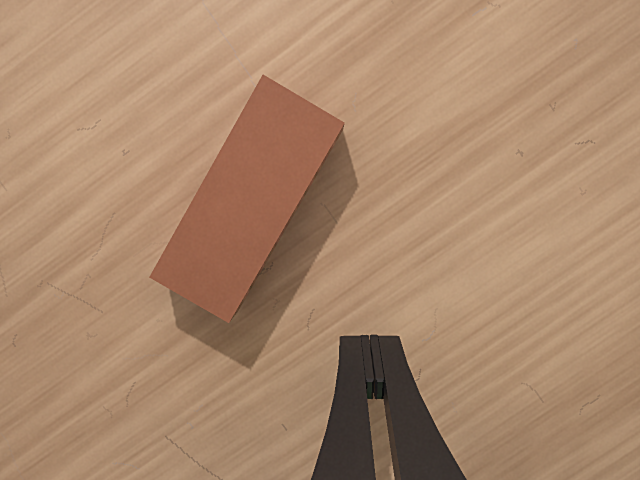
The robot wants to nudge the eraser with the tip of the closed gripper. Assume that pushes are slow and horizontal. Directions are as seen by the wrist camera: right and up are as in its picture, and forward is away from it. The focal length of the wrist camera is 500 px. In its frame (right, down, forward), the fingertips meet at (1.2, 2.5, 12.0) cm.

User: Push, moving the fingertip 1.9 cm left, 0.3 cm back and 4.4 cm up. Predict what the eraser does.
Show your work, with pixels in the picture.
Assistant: The push goes from (368, 343) to (287, 157).
In the picture, it goes mostly up.
The center of mass is at (249, 201).
The push's line passes right of the center of mass.
Pushing up, right of the center of mass, turns it counterclockwise.
Answer: It slides, and turns counterclockwise by about 30° (seen from above).

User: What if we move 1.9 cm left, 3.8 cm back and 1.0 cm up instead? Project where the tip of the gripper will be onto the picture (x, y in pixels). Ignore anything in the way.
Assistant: (278, 331)
